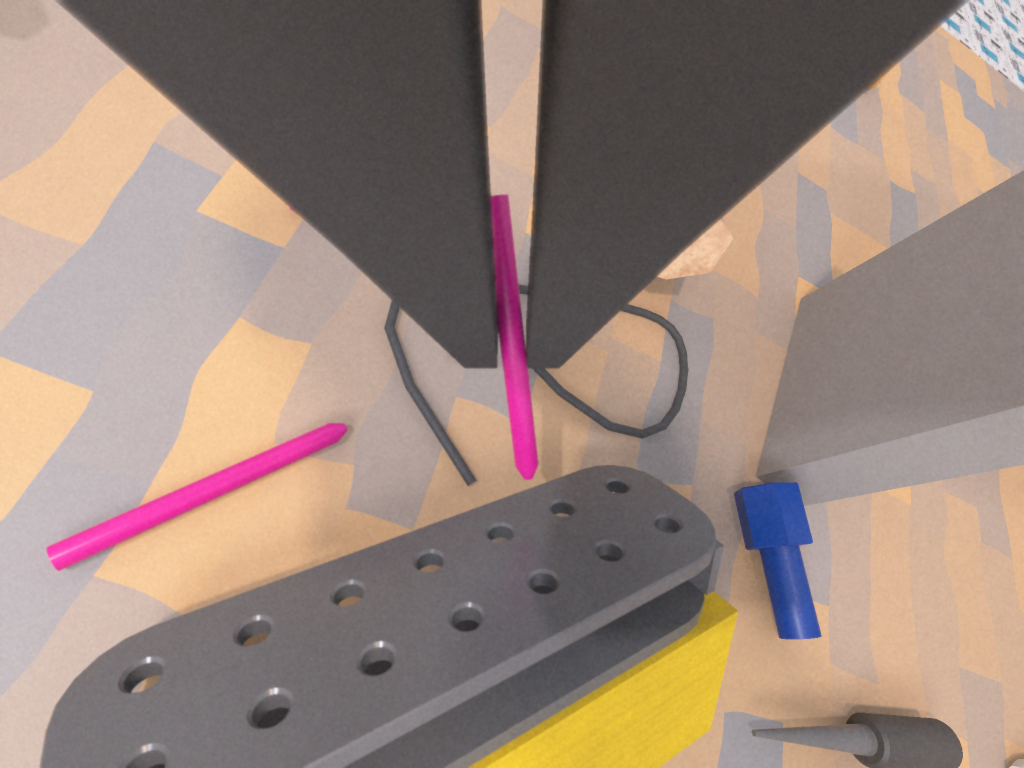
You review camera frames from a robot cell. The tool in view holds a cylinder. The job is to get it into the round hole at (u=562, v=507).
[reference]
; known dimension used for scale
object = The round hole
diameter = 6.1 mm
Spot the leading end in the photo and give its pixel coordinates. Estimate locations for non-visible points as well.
(528, 477)
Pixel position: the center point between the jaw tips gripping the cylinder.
(512, 346)
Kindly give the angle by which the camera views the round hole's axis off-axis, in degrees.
53
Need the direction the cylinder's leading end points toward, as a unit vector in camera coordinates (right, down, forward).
[0.12, 0.96, 0.26]
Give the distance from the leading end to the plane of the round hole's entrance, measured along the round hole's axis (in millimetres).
10
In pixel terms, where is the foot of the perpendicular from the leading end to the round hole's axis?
(564, 476)
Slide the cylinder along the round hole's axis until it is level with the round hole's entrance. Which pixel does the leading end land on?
(527, 509)
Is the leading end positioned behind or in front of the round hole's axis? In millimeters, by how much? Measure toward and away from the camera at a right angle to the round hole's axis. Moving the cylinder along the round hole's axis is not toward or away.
1 mm in front
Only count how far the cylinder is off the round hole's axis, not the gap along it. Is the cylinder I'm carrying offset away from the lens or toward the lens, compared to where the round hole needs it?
It's offset toward the lens.
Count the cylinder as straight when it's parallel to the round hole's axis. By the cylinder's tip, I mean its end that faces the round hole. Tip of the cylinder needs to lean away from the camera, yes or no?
Yes
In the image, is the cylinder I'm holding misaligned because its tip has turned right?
Yes
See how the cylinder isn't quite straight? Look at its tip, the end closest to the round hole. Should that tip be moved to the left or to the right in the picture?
Left
